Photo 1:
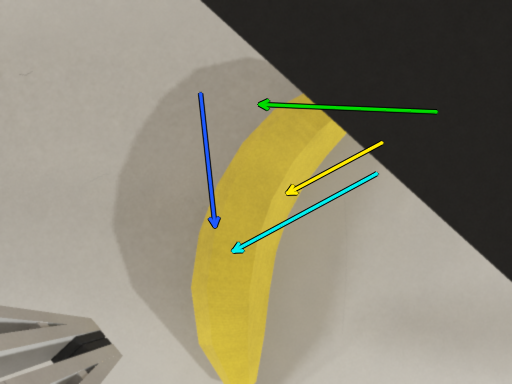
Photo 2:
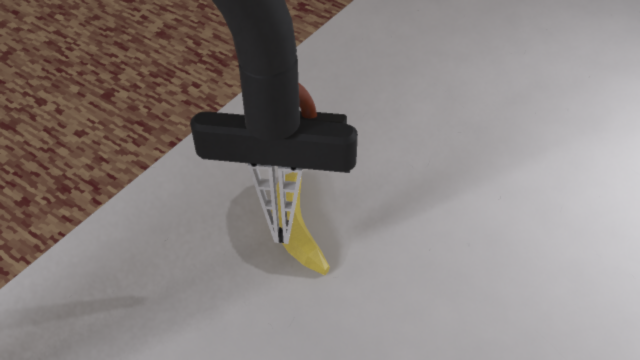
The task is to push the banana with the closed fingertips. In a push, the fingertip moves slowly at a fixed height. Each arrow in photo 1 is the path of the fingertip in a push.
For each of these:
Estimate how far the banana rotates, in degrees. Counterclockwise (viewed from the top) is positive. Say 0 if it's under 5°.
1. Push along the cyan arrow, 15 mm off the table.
-15
